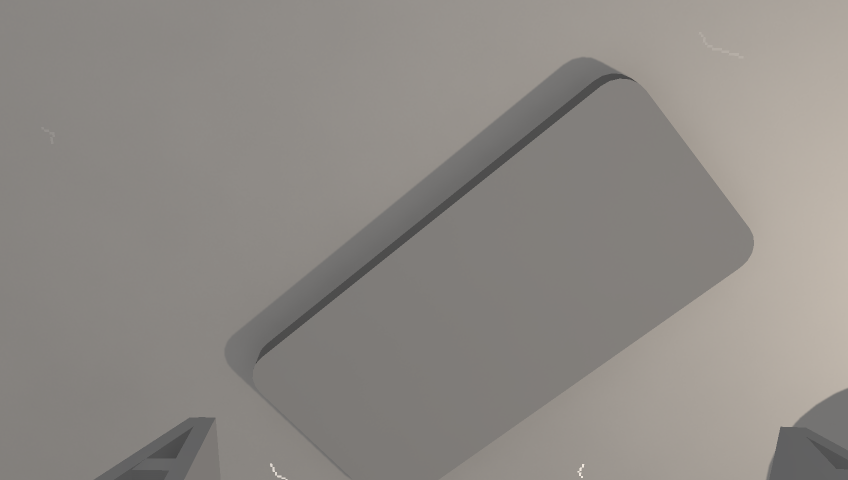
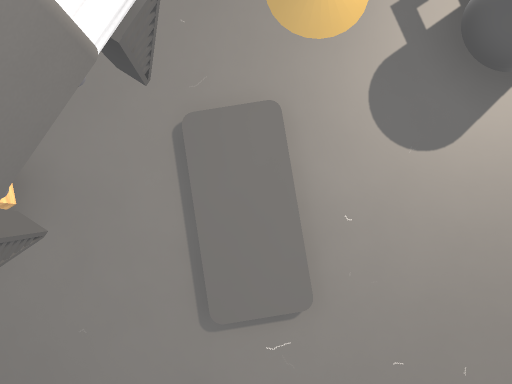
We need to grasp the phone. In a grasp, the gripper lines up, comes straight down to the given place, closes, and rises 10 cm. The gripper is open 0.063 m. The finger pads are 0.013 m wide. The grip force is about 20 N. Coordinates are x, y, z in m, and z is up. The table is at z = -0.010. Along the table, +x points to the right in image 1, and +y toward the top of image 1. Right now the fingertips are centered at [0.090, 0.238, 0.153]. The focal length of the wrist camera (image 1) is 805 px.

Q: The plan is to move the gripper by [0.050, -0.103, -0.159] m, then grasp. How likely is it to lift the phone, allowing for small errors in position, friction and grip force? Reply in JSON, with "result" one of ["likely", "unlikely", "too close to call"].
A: {"result": "unlikely"}

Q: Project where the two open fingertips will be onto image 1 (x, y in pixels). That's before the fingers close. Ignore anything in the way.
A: [498, 429] and [681, 432]

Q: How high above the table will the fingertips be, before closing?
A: 0.005 m
